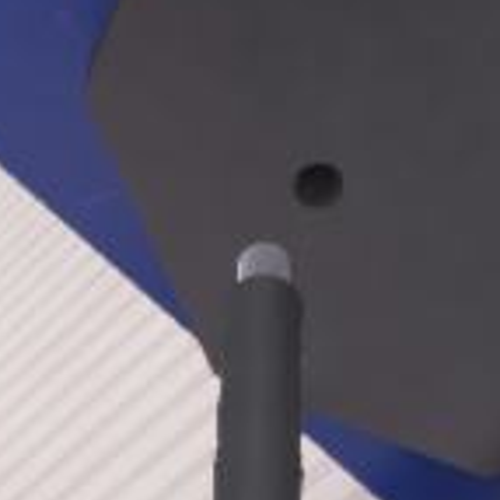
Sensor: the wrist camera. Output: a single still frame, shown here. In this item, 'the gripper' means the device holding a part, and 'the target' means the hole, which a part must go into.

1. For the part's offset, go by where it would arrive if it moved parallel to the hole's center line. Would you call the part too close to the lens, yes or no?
Yes
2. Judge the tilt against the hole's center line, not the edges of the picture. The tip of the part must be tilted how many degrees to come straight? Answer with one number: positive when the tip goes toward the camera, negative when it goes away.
-2°
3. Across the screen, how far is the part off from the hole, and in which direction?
4.6 mm to the left
